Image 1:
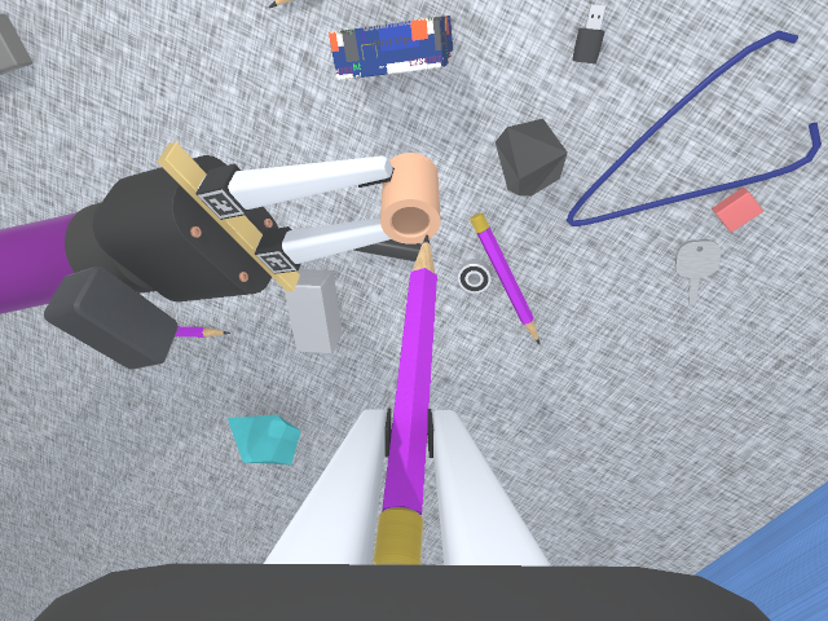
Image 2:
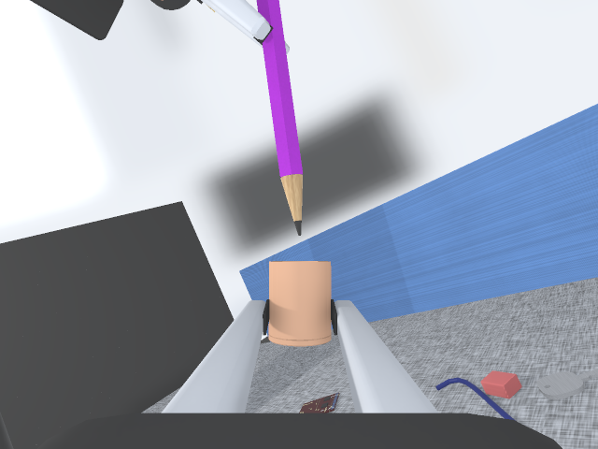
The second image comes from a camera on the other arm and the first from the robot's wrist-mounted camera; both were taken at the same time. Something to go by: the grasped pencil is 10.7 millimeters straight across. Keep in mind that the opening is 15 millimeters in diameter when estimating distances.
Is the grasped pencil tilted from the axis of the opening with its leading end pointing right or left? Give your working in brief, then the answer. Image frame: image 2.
Leading end at (299, 235)
50 mm back along its center line: (283, 116)
If it were straight, that would be at (299, 116)
The difference has a component of 16.2 px left
At about 2.4 px/mm, that's 16.2 / 2.4 = 6.8 mm
Its back end leans asin(6.8 / 50) = 8° that way, so its leading end points right
Answer: right
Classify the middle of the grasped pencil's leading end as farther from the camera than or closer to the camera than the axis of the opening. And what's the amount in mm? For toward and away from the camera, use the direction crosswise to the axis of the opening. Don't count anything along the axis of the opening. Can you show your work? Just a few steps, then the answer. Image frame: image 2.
Image 2: leading end at (299, 235), opening at (300, 261)
Image 1: leading end at (427, 235), opening at (410, 222)
Let g be the gap along the axis, d the offset away from image 2's camera, and s the offset to the right in image 2
s ≈ -0.1 mm
In image 2 it looks 10.4 mm out along the axis: 1.0 g + 0.02 d = 10.4
In image 1 it looks 6.3 mm across the axis (right is positive): 0.91 d + 0.4 s = 6.3
Solving: g = 10.3 mm, d = 7.0 mm
Answer: farther, 7.0 mm
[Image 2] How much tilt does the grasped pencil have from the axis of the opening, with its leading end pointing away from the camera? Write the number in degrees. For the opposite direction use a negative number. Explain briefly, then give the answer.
If it were straight, the grasped pencil would be seen about 93° from end-on
It's seen about 91° from end-on
Its back end leans 93 - 91 = 2° closer to the camera, so its leading end points farther from the camera
Answer: 2
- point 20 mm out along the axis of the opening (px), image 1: (410, 259)
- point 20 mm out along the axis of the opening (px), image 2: (300, 210)
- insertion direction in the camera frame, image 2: [0.00, 1.00, -0.07]
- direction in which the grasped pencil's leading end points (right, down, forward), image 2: [0.14, 0.99, -0.05]
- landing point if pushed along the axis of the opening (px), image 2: (299, 261)
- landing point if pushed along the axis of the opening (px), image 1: (426, 217)
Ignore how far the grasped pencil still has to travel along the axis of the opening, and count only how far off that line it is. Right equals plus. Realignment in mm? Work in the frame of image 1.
-6.4 mm
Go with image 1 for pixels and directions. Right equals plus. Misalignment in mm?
6.4 mm
